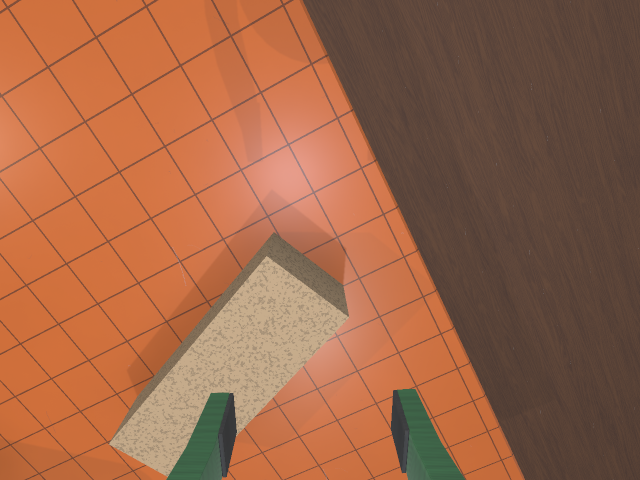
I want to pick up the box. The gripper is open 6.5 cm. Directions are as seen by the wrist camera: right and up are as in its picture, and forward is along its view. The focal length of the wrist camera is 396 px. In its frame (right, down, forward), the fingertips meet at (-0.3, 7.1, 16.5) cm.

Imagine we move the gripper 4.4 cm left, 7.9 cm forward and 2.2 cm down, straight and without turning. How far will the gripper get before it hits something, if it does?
All the way

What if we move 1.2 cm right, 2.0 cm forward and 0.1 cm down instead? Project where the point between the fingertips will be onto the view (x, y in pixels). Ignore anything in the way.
(339, 394)

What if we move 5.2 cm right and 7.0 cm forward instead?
(402, 359)
